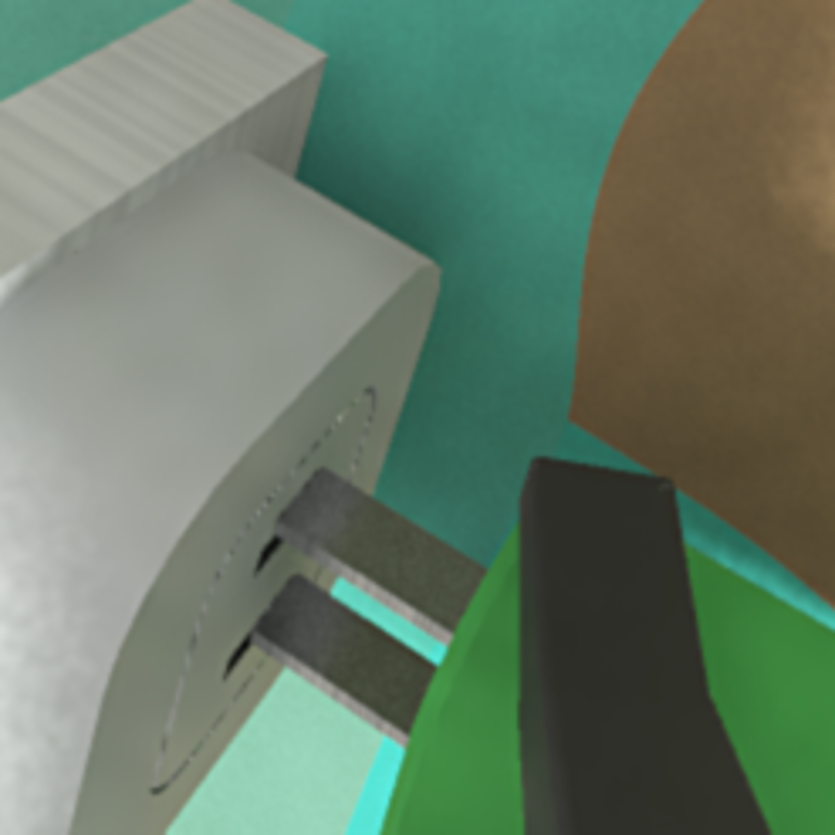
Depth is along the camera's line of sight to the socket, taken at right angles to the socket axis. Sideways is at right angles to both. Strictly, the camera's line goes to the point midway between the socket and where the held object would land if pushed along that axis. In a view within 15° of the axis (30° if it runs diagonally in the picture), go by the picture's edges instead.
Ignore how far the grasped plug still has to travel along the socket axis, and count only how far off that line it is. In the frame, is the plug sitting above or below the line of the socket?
Above

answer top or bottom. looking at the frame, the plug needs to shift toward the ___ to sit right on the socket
bottom

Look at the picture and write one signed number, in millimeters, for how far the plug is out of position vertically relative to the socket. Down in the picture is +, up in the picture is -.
-2 mm

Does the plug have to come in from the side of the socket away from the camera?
No

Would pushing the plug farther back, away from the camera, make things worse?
No

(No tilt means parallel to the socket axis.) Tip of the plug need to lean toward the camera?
Yes

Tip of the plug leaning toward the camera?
No
